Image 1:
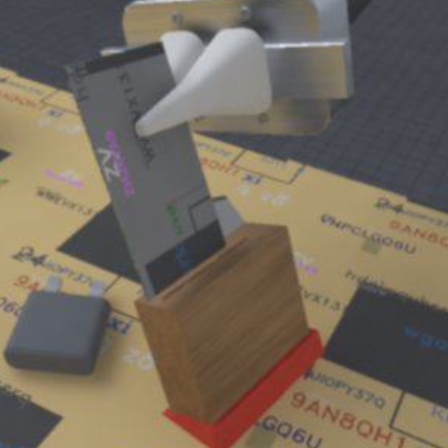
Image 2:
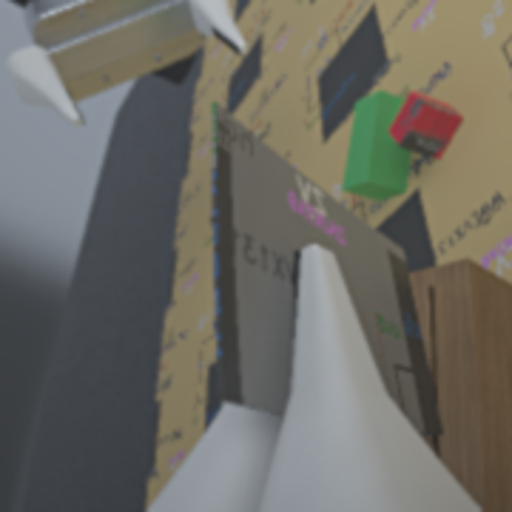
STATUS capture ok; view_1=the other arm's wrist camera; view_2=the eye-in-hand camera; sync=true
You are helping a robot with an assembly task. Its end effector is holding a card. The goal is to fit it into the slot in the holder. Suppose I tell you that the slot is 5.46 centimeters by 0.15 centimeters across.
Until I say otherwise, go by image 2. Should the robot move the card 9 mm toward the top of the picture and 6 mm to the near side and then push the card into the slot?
Not yet. That move goes the wrong way. Tilt the card's rear end 9° to the far side, pivoting on its leading end. Roll it 8° clockwise, as seen from its rear end. Shift the card 9 mm toward the bottom of the picture and 6 mm to the near side. Then push it straight in.
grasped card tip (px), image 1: [189, 271]
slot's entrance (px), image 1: [208, 265]
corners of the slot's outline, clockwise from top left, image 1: [163, 297], [245, 237], [248, 237], [166, 297]
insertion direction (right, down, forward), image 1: [0.23, 0.86, 0.45]
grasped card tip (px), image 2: [421, 339]
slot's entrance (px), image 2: [433, 380]
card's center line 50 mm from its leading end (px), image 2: [326, 295]
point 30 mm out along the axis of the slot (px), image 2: [365, 360]
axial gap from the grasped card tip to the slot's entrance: 3 mm
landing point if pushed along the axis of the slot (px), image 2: [428, 341]
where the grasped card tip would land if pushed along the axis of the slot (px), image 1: [192, 279]
